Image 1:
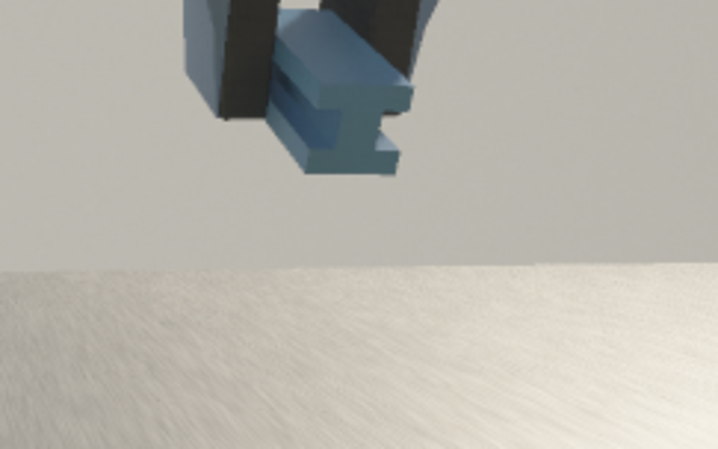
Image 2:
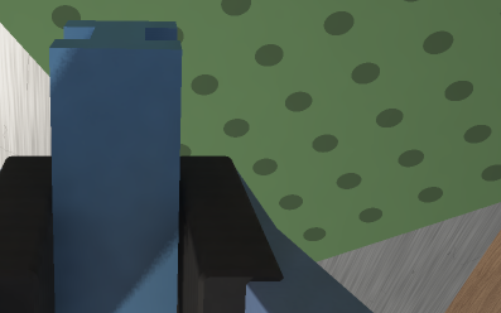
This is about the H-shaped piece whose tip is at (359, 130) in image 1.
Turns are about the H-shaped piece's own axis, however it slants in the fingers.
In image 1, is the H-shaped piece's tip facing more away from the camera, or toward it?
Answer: Toward
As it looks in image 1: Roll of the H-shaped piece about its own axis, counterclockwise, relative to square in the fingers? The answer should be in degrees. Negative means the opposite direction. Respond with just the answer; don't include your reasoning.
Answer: -3
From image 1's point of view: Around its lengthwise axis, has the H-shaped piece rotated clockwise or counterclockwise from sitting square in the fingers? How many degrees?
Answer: Clockwise, 3°
